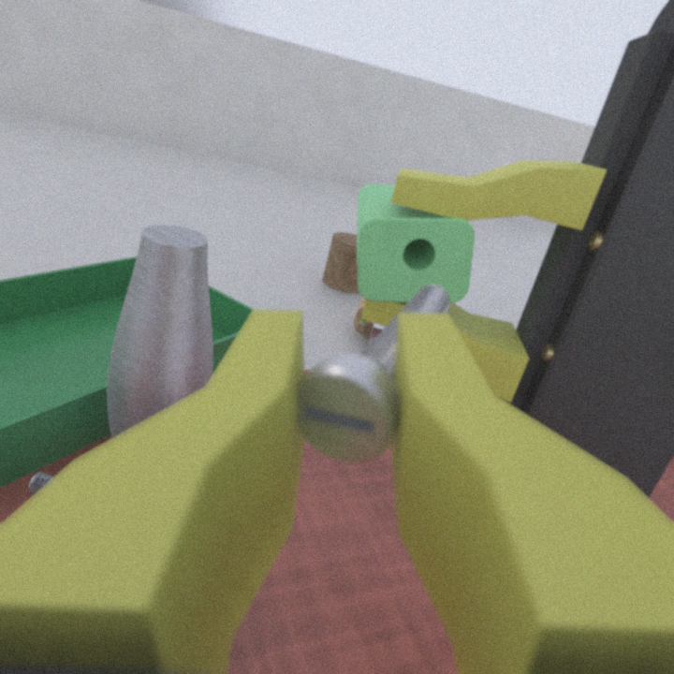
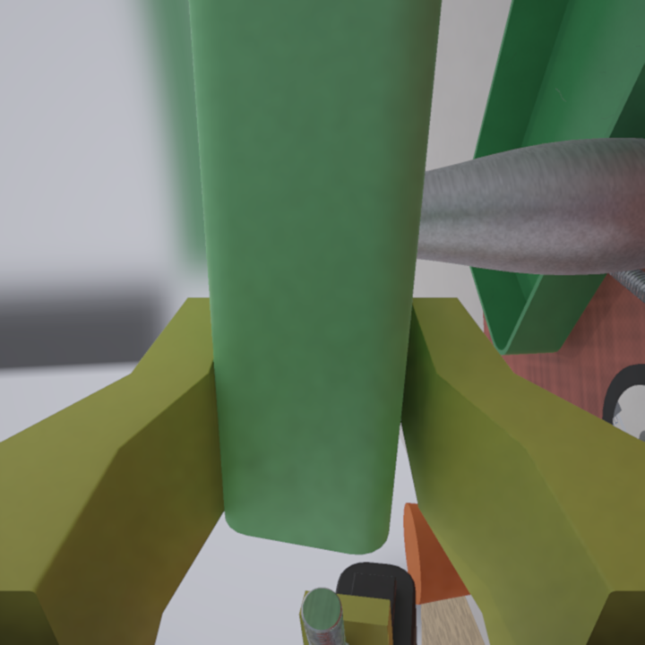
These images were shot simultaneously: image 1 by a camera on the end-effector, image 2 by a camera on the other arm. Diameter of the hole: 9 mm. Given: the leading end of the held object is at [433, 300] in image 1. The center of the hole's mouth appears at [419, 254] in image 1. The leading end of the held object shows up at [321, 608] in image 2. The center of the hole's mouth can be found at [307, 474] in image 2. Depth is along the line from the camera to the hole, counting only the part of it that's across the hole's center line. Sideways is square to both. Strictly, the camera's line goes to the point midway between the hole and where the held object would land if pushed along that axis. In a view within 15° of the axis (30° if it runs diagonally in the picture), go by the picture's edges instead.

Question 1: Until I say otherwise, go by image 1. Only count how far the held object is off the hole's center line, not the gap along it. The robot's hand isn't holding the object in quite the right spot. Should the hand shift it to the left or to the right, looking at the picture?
It should shift it to the right.

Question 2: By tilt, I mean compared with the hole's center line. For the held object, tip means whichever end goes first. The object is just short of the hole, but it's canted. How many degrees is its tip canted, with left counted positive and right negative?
-19°

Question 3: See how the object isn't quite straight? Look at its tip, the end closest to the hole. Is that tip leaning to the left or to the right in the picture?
Right

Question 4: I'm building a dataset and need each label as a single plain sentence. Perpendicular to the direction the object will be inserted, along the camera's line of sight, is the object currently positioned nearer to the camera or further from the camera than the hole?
It is positioned further from the camera.

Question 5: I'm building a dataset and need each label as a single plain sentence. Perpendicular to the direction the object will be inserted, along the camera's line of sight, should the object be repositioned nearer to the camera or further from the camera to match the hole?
It should be repositioned nearer to the camera.

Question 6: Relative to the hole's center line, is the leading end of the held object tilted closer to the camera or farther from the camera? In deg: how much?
10 deg farther

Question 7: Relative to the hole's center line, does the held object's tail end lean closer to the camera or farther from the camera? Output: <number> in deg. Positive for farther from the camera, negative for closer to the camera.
-10
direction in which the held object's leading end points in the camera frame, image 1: [0.39, -0.35, 0.85]
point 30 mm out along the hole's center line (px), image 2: [305, 602]
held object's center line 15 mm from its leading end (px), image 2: [325, 632]
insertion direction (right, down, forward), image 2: [0.02, -0.92, -0.39]
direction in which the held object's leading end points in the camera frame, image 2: [-0.06, -0.72, -0.69]
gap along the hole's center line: 30.7 mm
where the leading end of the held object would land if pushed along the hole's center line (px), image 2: [325, 476]
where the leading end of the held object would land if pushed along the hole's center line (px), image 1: [418, 265]

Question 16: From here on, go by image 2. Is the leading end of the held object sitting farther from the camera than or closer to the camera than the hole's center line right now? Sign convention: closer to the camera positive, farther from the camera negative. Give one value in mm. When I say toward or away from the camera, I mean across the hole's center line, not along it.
+0.5

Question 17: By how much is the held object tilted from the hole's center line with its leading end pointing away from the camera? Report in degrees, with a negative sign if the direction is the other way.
-21

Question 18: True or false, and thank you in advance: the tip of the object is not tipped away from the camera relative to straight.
True
